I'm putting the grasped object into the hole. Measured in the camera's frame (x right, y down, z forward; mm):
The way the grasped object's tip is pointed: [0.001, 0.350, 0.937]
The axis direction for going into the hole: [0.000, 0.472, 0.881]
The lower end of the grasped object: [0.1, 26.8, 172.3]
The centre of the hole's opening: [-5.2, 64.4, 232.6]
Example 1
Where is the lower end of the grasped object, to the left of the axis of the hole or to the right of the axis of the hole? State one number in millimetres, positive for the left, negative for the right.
-5.2

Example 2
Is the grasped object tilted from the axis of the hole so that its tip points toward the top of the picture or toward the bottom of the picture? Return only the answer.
Up

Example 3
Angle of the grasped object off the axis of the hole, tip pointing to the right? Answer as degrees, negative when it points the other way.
0

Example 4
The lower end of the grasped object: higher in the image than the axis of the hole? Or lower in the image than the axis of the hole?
Higher
